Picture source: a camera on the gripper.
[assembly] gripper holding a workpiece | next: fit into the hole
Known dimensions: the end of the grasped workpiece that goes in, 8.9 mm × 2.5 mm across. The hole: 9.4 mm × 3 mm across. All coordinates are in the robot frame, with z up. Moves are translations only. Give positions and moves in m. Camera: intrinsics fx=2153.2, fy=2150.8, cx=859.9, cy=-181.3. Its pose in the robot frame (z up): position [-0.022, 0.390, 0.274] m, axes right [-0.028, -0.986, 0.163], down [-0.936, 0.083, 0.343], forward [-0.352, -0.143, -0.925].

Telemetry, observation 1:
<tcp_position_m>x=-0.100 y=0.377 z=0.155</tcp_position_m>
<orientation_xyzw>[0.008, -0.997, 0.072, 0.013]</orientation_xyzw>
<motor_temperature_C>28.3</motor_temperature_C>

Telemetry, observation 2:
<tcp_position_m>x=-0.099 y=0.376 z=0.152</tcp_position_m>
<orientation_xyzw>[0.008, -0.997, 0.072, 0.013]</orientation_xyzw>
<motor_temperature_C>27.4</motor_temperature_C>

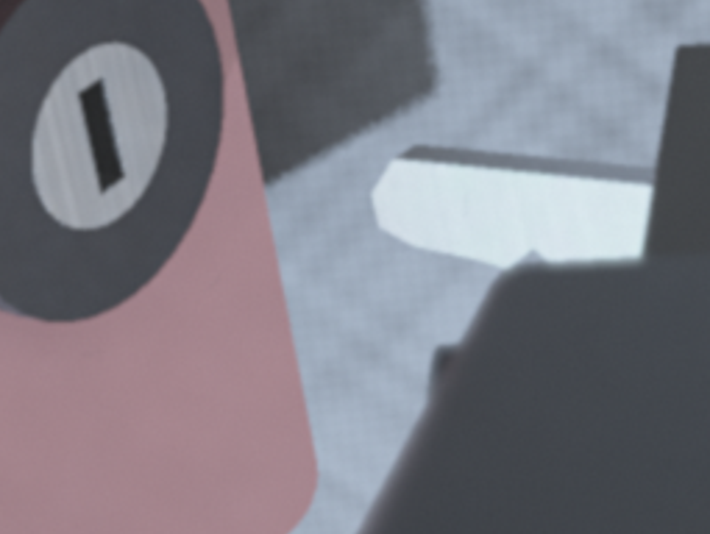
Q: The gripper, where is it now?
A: x=-0.099 y=0.376 z=0.152

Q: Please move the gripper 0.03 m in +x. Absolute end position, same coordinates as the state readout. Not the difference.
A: x=-0.069 y=0.376 z=0.152

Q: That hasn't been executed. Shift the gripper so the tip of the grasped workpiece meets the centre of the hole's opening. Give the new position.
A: x=-0.100 y=0.399 z=0.135

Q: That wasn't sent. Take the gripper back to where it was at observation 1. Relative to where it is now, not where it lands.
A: x=-0.001 y=0.001 z=0.003
